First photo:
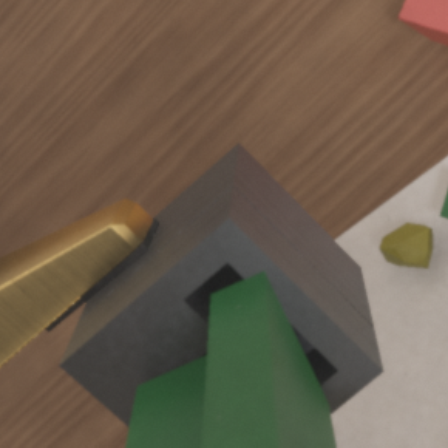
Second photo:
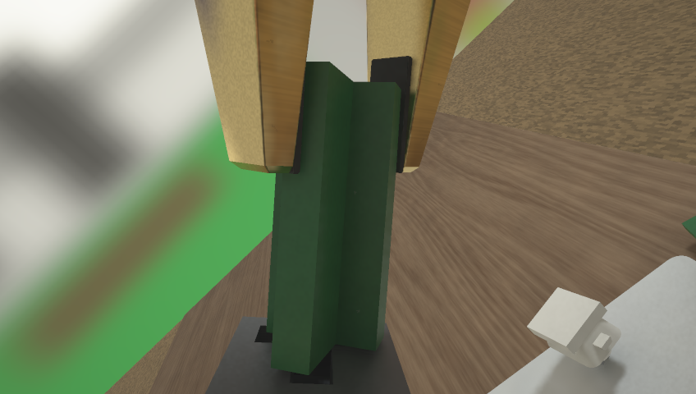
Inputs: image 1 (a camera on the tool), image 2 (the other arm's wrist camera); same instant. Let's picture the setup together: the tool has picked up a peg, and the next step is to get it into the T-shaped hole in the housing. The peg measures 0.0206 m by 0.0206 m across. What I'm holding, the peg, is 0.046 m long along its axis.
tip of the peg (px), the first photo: (222, 372)
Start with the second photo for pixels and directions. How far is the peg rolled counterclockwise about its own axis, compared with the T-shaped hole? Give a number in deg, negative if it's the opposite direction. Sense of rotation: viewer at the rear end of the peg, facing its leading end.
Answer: -19
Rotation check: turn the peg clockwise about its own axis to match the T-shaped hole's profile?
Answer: no
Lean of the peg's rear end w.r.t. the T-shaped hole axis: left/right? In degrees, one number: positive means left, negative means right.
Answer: 0
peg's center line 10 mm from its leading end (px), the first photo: (221, 419)
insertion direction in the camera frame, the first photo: [-0.06, -0.23, 0.97]
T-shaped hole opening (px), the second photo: (313, 352)
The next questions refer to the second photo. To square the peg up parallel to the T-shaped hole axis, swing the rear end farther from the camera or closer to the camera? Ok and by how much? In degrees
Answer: closer, 3°
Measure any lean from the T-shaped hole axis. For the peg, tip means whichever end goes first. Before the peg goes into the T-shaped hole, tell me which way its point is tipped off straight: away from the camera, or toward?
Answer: Toward
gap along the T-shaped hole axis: 0.8 mm
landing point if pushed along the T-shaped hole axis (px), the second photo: (312, 352)
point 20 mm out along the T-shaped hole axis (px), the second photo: (320, 237)
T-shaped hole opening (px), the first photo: (223, 368)
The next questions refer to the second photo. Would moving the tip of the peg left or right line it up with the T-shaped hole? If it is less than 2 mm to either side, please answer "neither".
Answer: neither
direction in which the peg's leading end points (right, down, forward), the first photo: [-0.11, -0.20, 0.97]
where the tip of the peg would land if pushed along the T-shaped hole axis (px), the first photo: (223, 368)
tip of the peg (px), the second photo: (313, 347)
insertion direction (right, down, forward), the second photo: [-0.07, 0.99, 0.11]
